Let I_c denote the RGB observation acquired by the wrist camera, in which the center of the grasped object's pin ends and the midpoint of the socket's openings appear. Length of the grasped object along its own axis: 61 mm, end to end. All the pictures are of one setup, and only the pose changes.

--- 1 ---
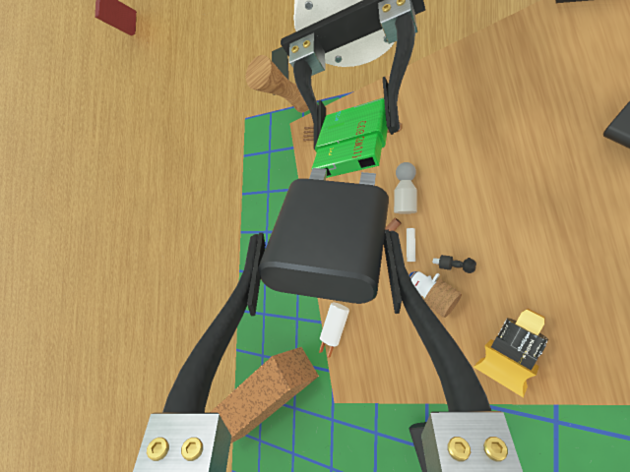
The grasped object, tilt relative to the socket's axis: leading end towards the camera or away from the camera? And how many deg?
0.2° away
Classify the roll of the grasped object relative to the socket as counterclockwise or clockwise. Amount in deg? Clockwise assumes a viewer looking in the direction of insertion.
21.9° clockwise
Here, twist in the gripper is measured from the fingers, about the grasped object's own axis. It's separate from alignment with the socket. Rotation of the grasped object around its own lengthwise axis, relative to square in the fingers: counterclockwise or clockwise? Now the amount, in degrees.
0.3° counterclockwise
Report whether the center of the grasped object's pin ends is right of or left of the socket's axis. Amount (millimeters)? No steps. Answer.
0.5 mm right
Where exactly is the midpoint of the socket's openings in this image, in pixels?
(344, 167)
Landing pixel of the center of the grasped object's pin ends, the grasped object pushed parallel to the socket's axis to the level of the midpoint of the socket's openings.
(346, 164)
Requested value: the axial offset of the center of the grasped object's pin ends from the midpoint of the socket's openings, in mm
6.3

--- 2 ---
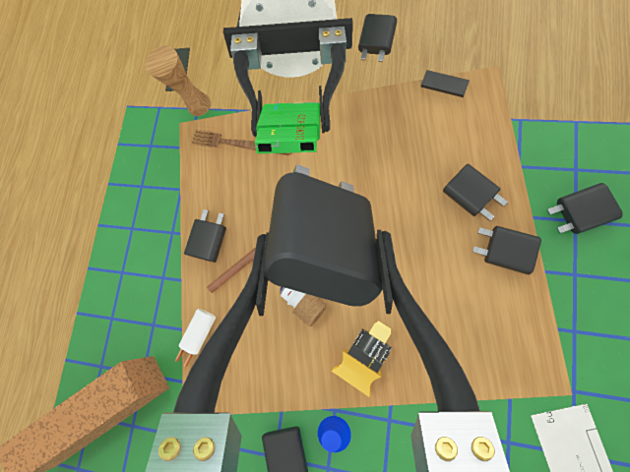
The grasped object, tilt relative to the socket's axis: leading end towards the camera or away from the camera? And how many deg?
3.6° towards
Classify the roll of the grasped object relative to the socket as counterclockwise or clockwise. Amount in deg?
26.6° clockwise
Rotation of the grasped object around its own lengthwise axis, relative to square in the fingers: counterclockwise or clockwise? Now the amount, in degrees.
26.6° clockwise
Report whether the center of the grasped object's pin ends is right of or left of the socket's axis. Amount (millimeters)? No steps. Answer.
19.6 mm right
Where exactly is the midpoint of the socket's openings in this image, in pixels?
(285, 147)
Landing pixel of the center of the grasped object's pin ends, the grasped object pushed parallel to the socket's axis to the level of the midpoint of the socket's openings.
(324, 146)
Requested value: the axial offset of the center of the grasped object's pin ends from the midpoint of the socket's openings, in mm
30.0
